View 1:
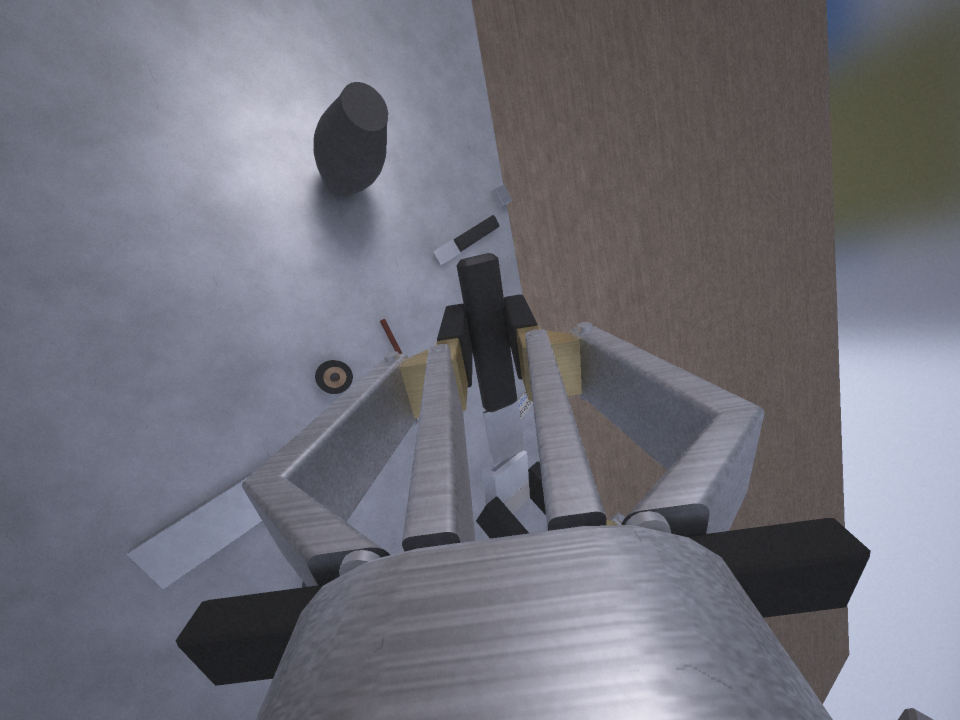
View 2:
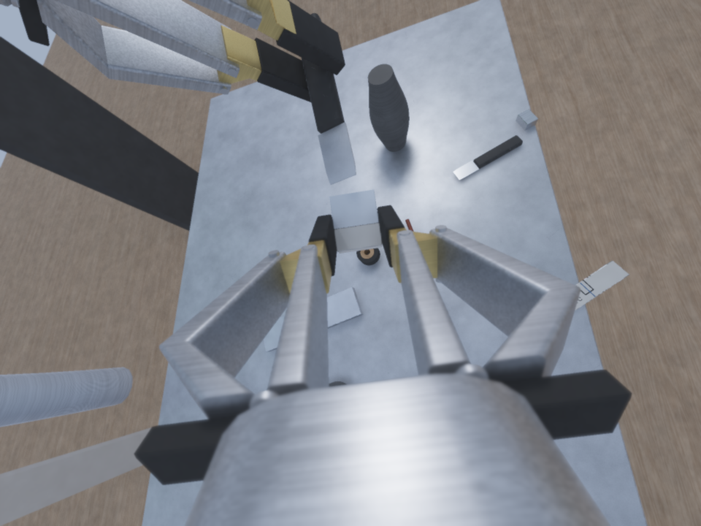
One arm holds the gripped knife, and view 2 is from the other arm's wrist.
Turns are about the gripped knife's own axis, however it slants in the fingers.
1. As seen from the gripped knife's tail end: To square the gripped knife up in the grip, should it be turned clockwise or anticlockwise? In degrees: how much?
25° clockwise

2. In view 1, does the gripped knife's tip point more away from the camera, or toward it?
Away
